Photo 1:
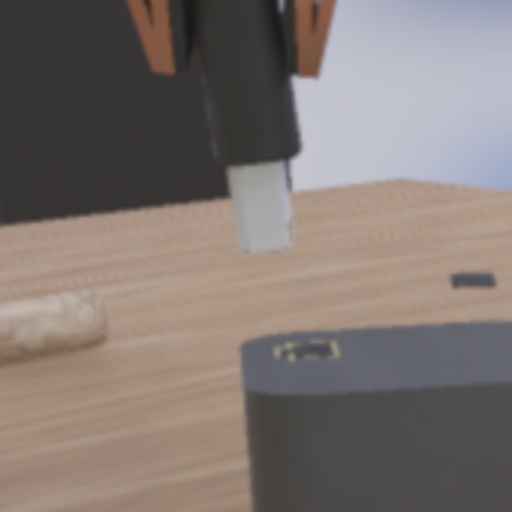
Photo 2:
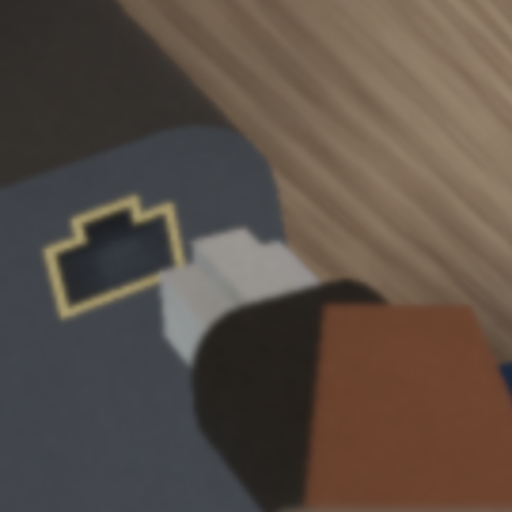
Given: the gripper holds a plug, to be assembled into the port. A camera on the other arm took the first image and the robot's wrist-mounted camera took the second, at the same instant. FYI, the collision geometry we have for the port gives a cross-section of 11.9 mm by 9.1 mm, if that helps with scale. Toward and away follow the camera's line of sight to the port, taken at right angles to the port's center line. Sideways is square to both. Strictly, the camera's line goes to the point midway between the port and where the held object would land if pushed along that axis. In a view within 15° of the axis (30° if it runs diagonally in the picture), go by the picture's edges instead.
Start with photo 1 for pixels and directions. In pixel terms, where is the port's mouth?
[312, 350]
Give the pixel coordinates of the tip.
[273, 246]
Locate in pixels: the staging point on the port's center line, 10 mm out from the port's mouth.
[309, 293]
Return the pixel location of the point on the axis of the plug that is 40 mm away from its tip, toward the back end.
[237, 9]
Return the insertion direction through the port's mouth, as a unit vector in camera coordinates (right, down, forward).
[0.02, 0.96, 0.27]
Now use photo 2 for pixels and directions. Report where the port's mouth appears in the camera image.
[116, 260]
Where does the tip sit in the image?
[221, 287]
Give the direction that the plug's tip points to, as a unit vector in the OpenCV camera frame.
[-0.40, -0.34, 0.85]
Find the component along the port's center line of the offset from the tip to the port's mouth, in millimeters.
17.6 mm
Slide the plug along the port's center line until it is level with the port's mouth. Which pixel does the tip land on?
[151, 199]
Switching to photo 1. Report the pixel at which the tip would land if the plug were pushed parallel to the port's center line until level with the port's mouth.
[280, 346]
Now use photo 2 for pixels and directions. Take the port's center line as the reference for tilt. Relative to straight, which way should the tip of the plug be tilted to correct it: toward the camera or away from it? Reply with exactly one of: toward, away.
toward
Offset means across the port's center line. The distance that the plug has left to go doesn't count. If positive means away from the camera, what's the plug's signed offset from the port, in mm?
-3.4 mm
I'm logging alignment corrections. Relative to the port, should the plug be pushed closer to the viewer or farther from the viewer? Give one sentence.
It should be pushed farther from the viewer.
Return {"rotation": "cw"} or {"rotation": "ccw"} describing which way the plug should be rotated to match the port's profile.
{"rotation": "ccw"}
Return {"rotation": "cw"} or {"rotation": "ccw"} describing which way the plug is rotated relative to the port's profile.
{"rotation": "cw"}
